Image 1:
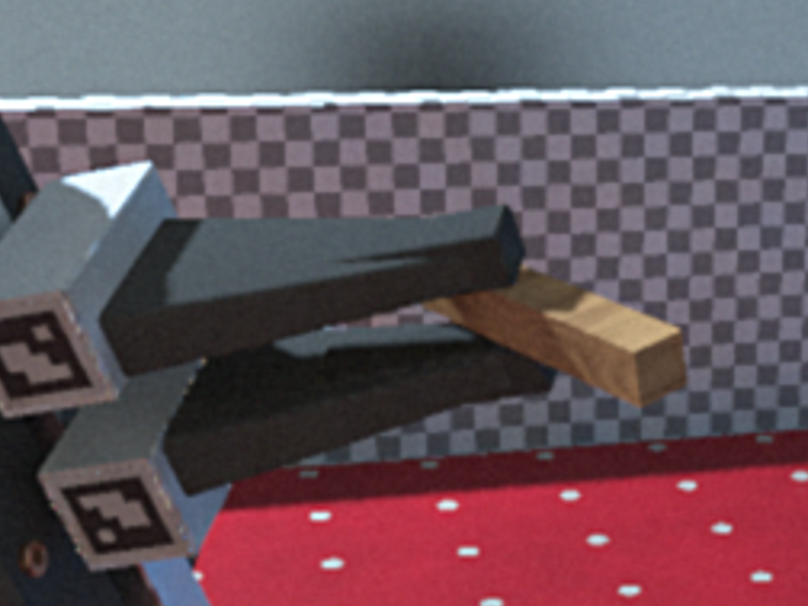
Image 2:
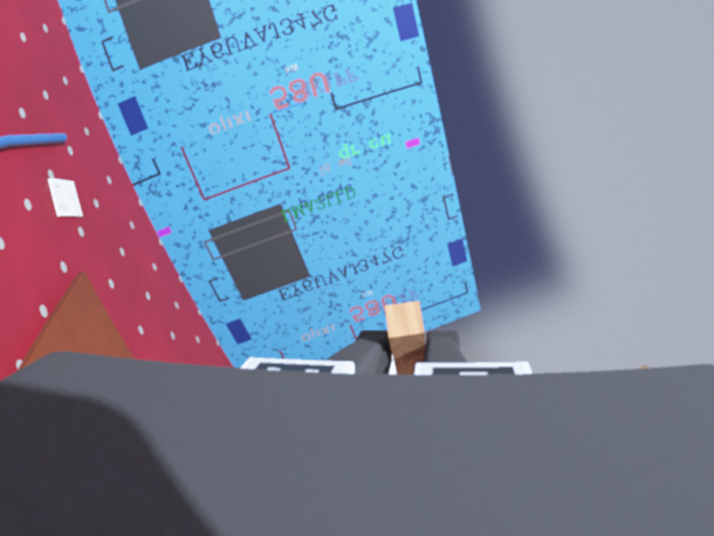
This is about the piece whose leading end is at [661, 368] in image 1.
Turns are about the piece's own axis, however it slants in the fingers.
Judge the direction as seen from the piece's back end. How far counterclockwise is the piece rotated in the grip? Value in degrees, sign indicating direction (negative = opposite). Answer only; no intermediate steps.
+10
